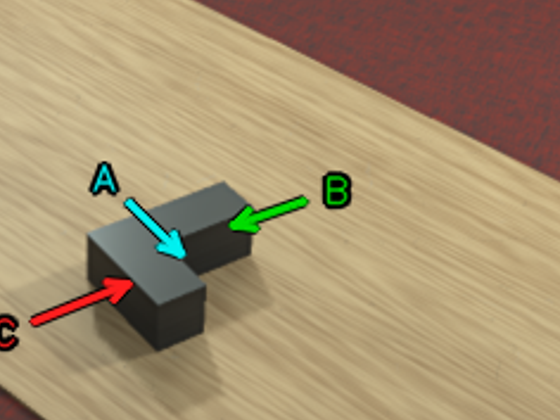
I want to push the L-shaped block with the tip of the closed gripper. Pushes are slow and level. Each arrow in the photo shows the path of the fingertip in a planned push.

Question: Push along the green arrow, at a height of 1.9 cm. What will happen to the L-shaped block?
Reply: It slides along with almost no turn.
